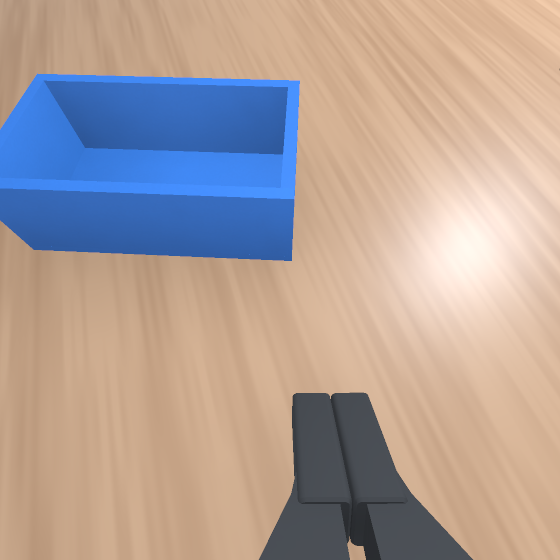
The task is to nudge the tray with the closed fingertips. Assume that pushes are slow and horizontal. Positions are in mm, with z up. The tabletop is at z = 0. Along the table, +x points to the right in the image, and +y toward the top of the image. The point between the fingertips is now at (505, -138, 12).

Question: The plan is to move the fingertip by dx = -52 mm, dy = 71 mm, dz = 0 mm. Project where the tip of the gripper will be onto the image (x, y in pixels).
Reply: (168, 198)

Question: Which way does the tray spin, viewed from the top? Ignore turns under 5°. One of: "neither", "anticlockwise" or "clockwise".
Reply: neither

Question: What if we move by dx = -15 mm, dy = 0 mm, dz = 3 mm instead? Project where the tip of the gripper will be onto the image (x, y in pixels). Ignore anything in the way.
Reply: (269, 409)

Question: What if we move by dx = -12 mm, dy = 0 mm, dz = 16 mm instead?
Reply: (284, 399)
